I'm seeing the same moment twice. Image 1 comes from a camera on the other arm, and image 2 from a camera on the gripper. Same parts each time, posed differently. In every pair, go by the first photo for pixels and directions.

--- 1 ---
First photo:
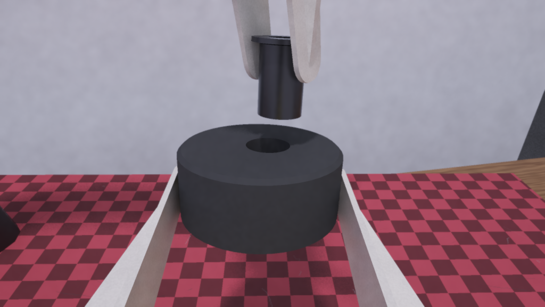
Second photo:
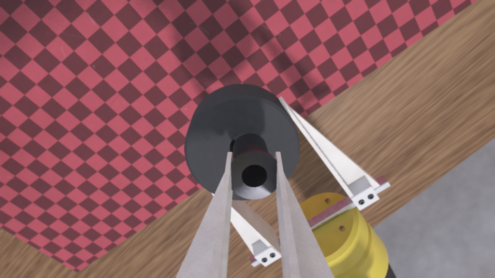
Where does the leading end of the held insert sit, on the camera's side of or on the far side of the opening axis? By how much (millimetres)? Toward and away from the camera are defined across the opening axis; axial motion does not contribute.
Far side, 3.4 mm

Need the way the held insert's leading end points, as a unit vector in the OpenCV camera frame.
[-0.05, 0.93, 0.36]

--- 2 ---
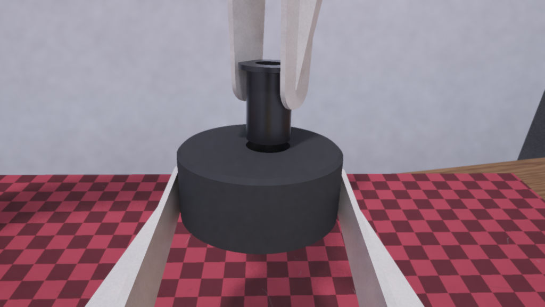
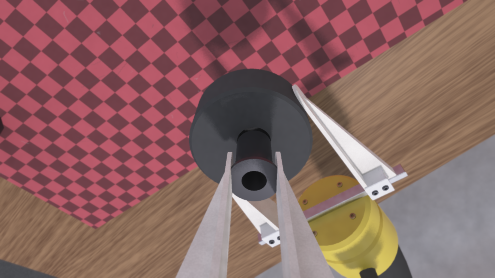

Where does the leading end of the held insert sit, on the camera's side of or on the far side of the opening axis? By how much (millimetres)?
0.0 mm

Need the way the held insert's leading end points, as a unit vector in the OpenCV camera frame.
[-0.03, 0.93, 0.36]

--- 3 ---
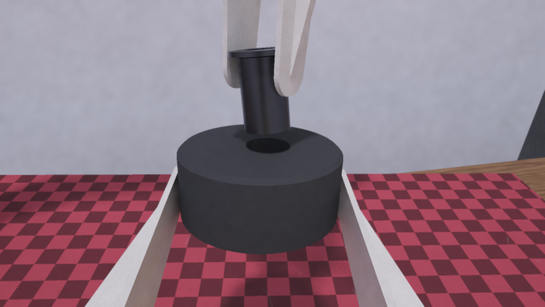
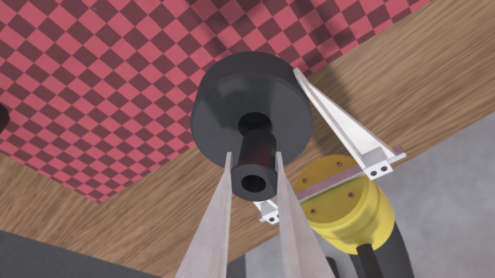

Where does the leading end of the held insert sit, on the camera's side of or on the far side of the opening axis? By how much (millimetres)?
Camera's side, 5.4 mm

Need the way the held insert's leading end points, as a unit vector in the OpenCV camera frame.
[0.08, 0.94, 0.32]

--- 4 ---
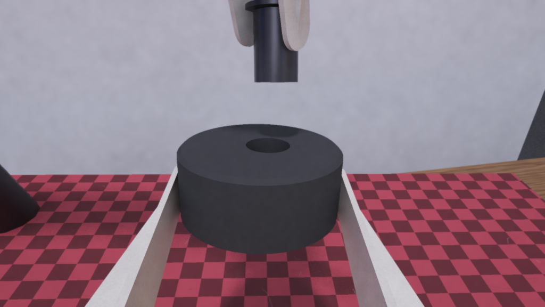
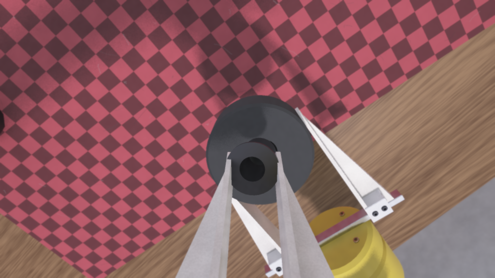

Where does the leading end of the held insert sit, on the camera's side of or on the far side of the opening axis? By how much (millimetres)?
Far side, 9.1 mm

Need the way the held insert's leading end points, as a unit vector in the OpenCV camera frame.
[0.00, 0.98, 0.18]

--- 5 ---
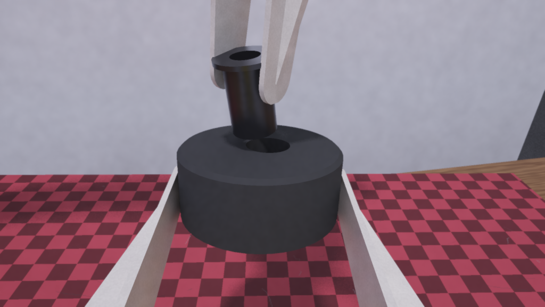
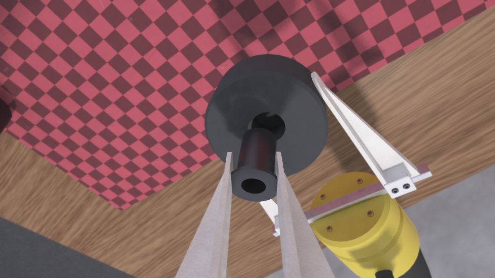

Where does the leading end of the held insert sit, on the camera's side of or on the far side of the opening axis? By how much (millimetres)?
Camera's side, 1.0 mm

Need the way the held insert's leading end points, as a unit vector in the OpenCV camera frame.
[0.09, 0.85, 0.52]

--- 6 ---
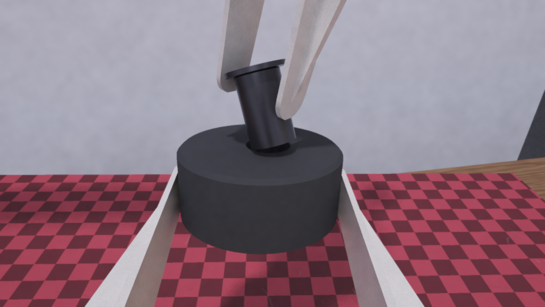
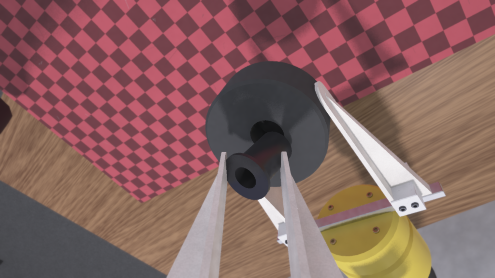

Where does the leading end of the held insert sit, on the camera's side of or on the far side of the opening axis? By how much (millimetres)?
Camera's side, 7.2 mm

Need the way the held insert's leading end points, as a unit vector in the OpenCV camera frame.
[0.24, 0.95, 0.18]
